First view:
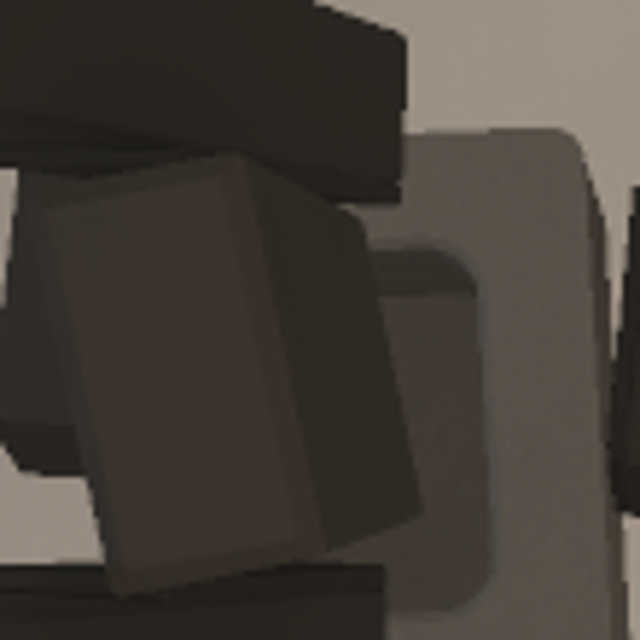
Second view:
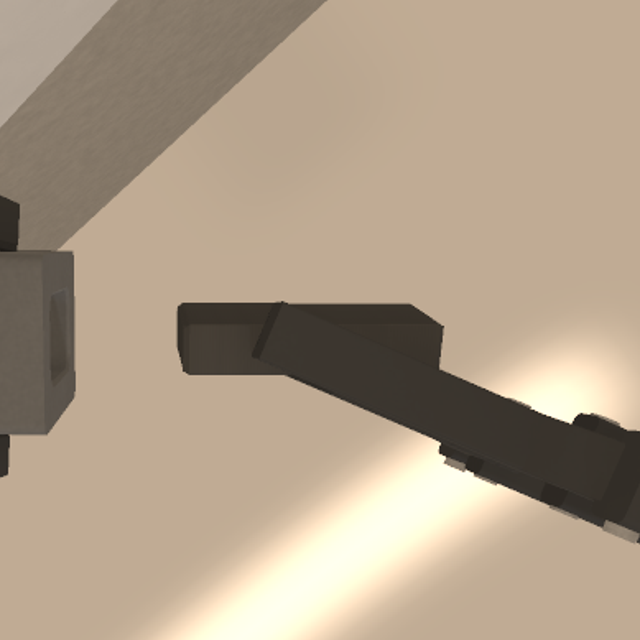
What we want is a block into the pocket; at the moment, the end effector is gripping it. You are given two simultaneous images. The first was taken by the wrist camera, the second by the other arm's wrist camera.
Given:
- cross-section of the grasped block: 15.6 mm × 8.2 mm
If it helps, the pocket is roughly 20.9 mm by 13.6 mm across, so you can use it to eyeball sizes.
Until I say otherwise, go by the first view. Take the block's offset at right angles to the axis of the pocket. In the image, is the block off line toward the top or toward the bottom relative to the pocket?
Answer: Toward the top

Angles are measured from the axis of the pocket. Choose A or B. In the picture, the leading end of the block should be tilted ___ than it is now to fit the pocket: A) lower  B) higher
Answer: A

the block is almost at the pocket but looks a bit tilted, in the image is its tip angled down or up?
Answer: its tip is angled up.

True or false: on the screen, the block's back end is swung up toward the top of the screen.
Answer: False

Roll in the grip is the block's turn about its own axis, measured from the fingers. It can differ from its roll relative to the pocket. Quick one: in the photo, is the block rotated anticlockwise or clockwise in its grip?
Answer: It's rotated anticlockwise in its grip.

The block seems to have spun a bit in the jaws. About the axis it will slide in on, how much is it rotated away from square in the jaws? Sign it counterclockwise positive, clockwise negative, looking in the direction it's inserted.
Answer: 14°

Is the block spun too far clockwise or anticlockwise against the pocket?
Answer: anticlockwise

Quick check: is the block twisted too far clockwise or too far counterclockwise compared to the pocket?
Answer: counterclockwise
